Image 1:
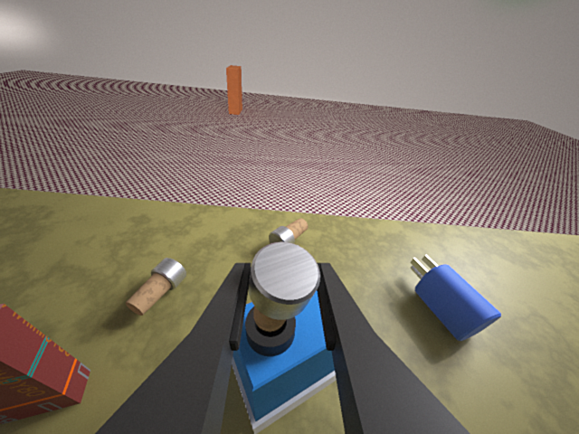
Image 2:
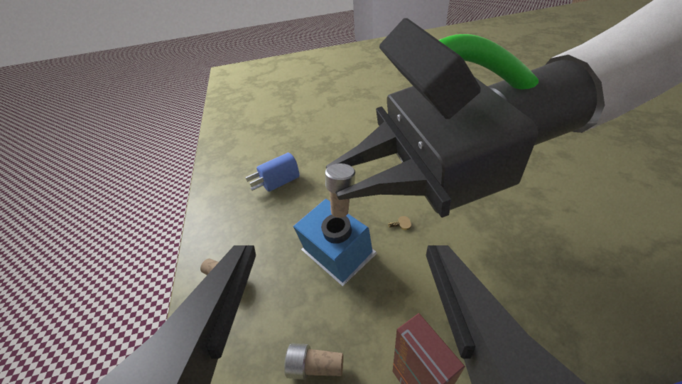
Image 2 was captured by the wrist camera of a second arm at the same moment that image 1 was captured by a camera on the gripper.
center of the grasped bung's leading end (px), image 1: [269, 314]
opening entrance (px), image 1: [270, 321]
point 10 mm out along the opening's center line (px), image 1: [270, 309]
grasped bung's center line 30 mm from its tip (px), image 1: [281, 282]
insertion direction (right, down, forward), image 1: [-0.03, 0.82, 0.57]
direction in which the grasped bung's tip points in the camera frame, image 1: [-0.18, 0.66, 0.73]
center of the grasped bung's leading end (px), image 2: [339, 211]
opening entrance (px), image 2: [335, 225]
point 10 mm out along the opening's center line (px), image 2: [333, 218]
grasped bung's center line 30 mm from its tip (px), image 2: [340, 180]
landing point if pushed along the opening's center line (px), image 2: [342, 223]
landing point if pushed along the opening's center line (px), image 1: [269, 333]

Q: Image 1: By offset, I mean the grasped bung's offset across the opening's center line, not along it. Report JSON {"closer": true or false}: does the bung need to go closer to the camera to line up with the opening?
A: {"closer": false}

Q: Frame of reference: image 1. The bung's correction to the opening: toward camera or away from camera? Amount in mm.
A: Away from camera, 6 mm.

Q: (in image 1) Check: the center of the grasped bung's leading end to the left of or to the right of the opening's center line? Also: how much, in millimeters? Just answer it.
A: 0 mm

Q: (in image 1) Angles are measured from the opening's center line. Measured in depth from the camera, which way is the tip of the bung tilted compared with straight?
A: Away from the camera

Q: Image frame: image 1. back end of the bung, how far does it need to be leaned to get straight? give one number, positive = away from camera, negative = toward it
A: +14°

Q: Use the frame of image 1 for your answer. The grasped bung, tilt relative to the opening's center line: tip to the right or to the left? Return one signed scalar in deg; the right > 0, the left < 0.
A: -8

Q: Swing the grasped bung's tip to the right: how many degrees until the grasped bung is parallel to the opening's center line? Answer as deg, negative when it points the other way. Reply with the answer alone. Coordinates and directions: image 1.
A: 8
